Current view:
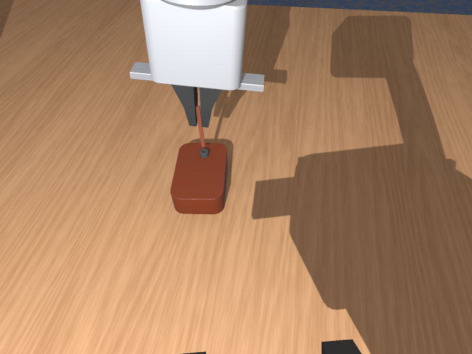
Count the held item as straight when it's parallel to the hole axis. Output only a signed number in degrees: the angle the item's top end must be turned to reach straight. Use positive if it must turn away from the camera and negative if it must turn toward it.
3

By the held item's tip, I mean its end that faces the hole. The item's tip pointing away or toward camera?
away
